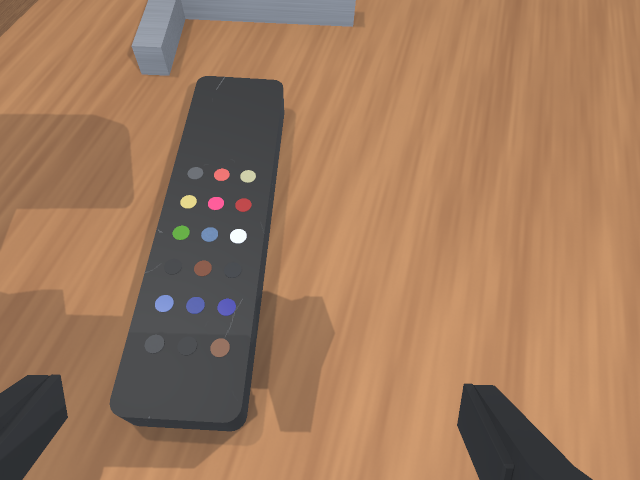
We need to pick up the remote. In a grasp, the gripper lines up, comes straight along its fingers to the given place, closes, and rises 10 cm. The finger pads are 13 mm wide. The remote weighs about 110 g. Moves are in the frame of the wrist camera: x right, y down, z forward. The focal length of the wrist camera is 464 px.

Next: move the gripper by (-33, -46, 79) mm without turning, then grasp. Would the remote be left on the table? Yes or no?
Yes

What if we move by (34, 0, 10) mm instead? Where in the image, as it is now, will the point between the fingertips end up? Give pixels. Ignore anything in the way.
(396, 386)
